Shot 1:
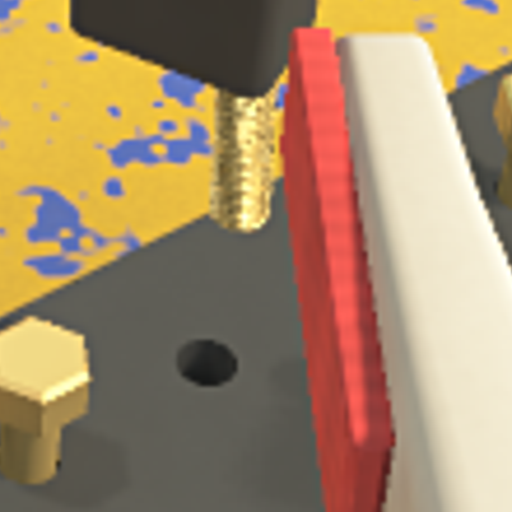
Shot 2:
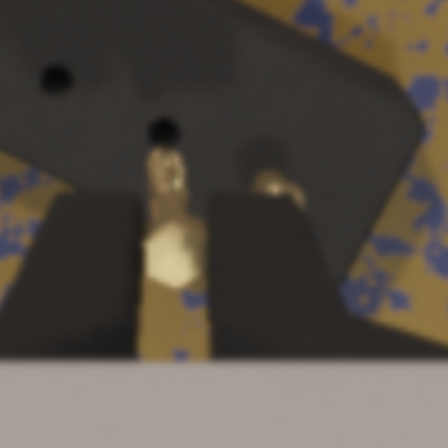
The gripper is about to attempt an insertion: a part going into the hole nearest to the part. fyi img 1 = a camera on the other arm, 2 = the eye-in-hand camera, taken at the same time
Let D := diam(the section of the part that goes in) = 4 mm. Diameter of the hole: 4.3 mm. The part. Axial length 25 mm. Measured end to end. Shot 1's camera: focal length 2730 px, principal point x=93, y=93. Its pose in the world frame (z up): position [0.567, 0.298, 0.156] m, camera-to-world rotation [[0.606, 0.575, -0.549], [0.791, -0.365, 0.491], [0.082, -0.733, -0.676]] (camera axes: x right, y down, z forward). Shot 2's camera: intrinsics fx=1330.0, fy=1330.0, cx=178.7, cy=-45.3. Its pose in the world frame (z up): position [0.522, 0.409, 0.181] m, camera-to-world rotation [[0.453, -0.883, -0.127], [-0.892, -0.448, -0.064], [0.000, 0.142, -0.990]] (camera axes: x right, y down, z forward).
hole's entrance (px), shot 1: x=206, y=362
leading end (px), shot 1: x=239, y=210
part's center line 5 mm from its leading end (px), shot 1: x=242, y=155
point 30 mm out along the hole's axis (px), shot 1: x=260, y=35
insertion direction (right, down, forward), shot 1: [-0.08, 0.73, 0.68]
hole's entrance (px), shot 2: x=164, y=133
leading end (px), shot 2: x=164, y=165
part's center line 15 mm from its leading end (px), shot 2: x=170, y=216
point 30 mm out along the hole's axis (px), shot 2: x=160, y=212
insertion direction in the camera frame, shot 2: [0.00, -0.14, 0.99]
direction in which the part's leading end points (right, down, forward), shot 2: [-0.05, -0.20, 0.98]
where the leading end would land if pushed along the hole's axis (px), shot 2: x=166, y=129
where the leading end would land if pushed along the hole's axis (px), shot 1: x=212, y=368

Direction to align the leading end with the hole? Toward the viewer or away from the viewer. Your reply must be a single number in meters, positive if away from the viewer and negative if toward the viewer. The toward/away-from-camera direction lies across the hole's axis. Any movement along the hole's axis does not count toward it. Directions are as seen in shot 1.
0.0004

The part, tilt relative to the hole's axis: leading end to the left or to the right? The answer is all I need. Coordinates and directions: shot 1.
right

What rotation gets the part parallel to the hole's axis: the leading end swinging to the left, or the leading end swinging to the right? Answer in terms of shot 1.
left

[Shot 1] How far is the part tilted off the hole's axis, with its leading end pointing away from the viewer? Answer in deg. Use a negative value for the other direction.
2
